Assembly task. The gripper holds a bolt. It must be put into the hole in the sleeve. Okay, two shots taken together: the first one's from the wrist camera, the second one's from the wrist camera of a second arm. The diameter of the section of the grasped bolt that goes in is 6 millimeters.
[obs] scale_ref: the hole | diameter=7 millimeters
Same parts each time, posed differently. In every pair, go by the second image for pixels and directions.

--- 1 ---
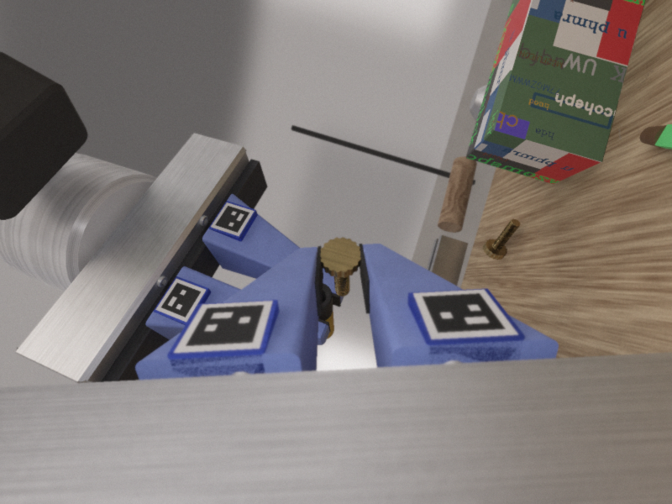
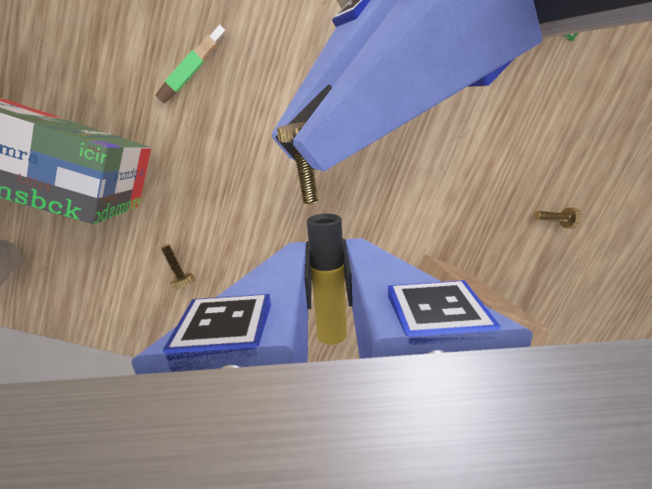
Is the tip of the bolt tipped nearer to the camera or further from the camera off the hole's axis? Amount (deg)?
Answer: Further, 3°
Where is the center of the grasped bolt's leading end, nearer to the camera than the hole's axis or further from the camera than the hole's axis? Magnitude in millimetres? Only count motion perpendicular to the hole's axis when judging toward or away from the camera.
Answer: Further, 9 mm
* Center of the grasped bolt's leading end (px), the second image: (310, 201)
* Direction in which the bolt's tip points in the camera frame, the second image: [0.13, 0.89, 0.44]

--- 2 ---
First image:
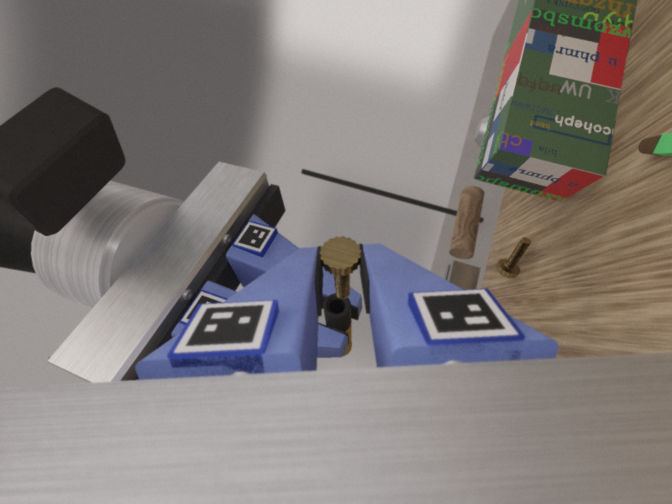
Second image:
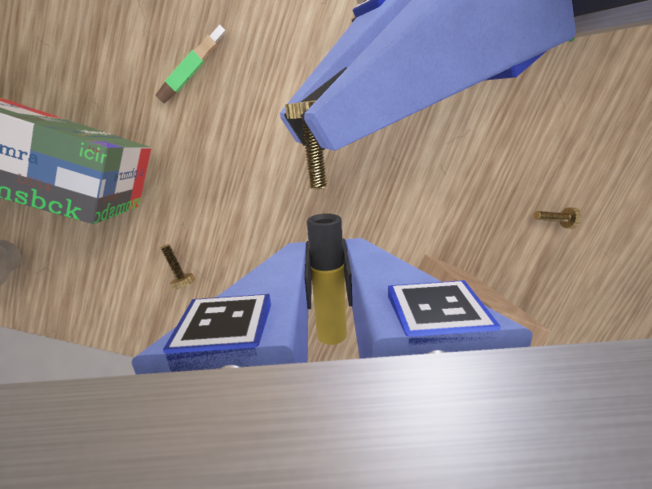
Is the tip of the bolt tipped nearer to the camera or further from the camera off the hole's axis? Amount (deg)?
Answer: Further, 1°
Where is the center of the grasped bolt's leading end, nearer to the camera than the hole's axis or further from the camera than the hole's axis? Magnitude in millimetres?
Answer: Further, 3 mm
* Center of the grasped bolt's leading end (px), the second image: (318, 187)
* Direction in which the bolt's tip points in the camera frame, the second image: [0.10, 0.91, 0.41]
